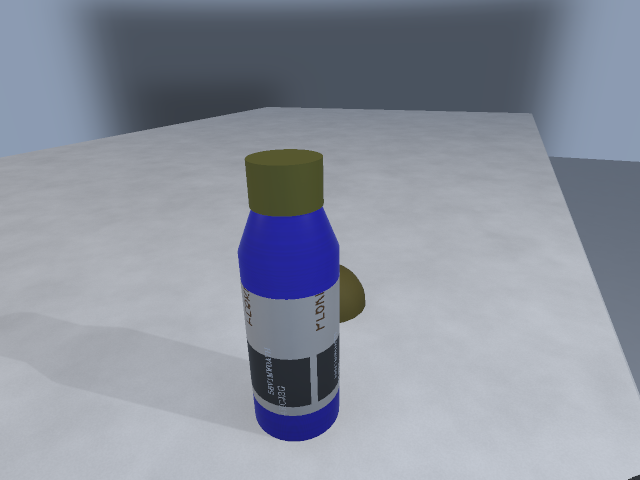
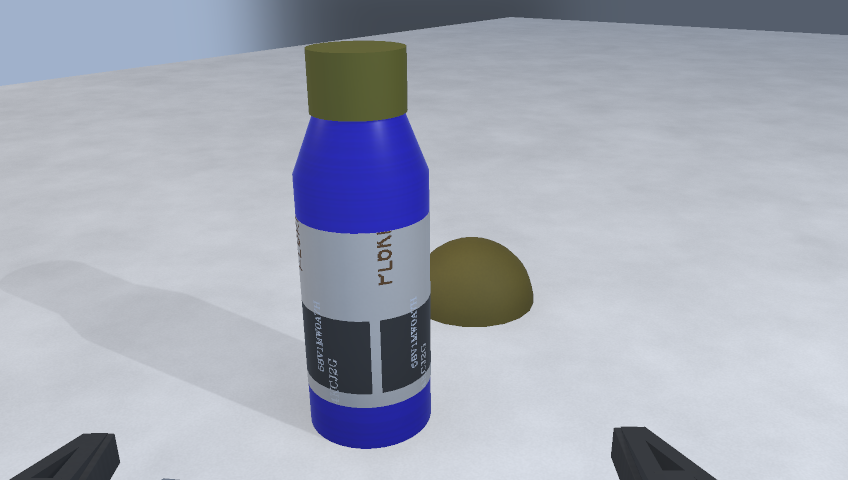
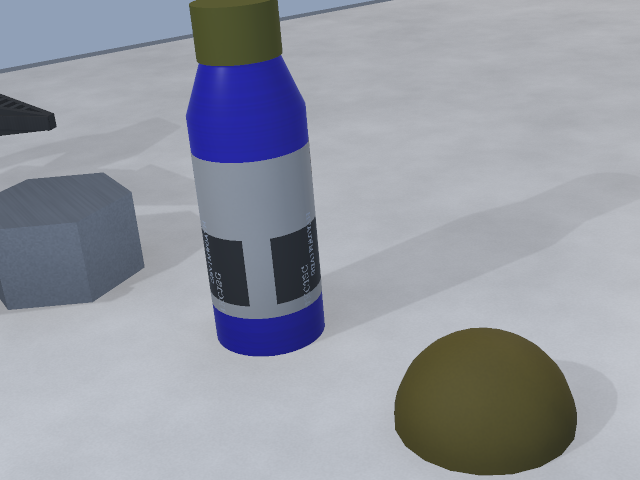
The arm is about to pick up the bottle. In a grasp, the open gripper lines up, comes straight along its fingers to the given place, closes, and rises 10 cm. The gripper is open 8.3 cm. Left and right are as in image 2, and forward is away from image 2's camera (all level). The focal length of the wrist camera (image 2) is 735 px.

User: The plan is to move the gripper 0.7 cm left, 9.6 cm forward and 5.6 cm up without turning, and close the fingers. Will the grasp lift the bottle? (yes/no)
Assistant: no

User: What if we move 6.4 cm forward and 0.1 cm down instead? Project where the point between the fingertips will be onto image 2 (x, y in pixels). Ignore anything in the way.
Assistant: [386, 288]

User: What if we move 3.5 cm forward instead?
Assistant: [377, 342]
